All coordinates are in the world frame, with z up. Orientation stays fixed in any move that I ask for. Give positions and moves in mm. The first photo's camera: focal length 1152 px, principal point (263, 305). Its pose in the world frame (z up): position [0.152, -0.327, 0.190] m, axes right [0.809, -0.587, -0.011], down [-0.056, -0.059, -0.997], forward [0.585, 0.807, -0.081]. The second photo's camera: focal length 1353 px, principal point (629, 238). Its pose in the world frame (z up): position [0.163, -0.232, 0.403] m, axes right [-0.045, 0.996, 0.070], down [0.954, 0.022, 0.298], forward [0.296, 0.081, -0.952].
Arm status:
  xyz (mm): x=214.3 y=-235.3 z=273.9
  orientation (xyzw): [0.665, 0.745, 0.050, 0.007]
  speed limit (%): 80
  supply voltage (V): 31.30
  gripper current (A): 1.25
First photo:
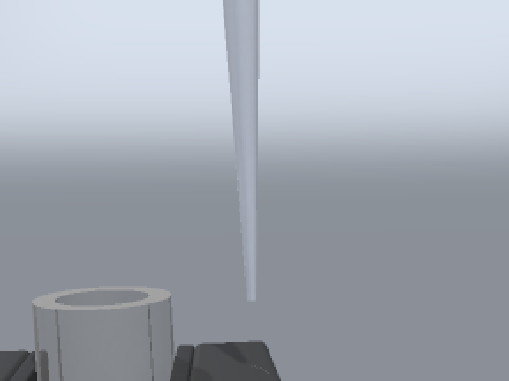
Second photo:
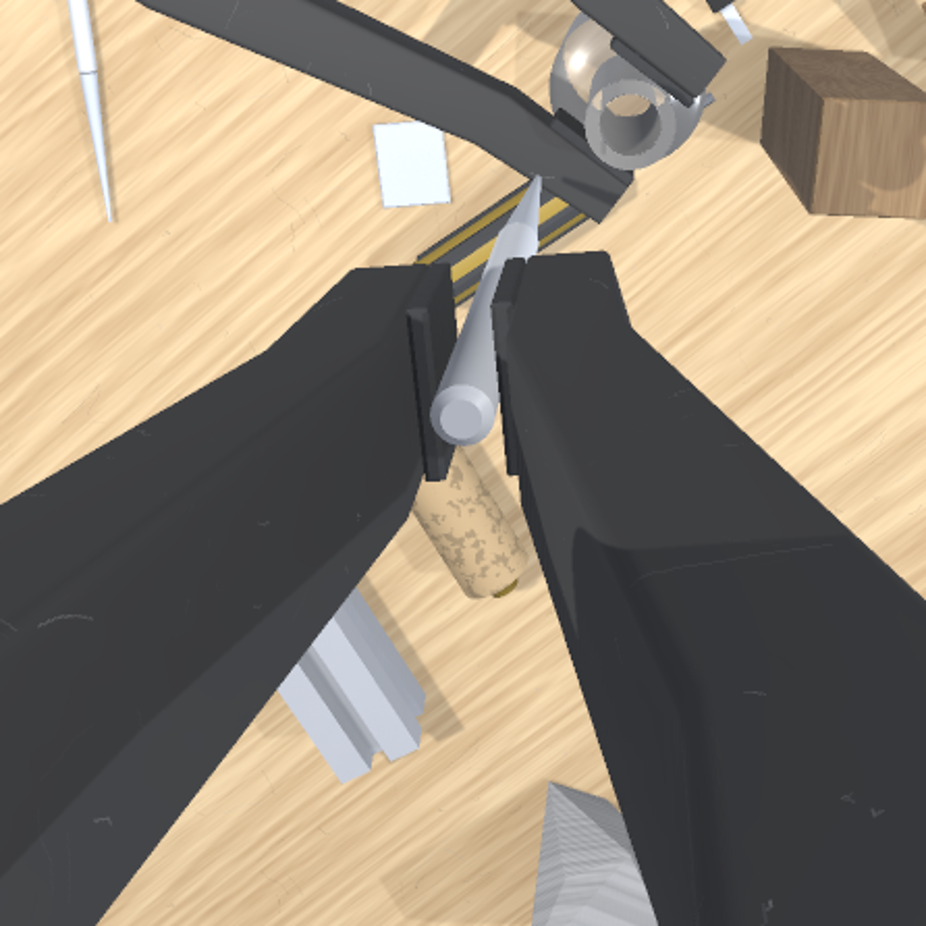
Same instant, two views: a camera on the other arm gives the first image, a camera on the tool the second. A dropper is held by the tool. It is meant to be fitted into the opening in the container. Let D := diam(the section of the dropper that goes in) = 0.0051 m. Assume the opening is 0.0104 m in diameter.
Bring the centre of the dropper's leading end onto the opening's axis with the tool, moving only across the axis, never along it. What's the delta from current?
x=-9.6 y=15.2 z=0.2

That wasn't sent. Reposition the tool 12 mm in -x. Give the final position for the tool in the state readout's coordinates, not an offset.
x=202.3 y=-235.3 z=273.9
